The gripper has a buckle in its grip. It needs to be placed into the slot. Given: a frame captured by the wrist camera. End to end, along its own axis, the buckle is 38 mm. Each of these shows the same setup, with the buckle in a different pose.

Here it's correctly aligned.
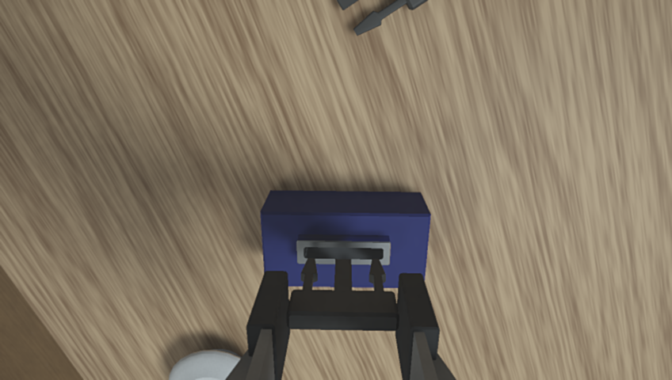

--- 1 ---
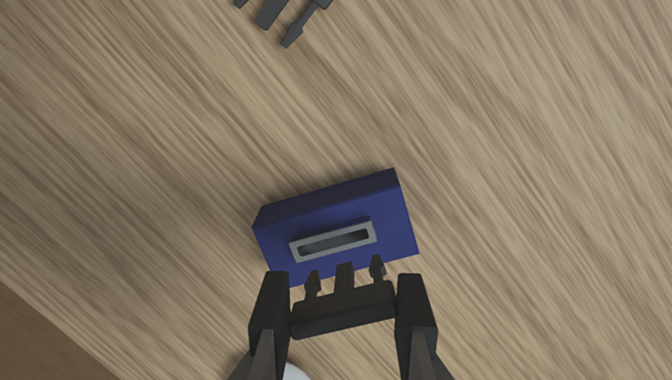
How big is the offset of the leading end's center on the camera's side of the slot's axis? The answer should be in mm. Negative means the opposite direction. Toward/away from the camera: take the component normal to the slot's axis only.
+2

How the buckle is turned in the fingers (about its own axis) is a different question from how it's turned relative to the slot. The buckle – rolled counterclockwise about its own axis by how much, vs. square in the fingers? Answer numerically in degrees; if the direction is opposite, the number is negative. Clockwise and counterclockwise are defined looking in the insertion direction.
+17

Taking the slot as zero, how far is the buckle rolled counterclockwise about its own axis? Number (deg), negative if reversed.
-1

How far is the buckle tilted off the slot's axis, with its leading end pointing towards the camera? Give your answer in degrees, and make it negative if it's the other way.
-3

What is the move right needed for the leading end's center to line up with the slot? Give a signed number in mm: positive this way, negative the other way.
-6

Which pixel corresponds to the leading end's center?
[345, 266]

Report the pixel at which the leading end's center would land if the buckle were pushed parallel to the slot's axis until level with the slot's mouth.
[345, 240]

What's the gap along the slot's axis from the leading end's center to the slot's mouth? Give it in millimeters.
24 mm
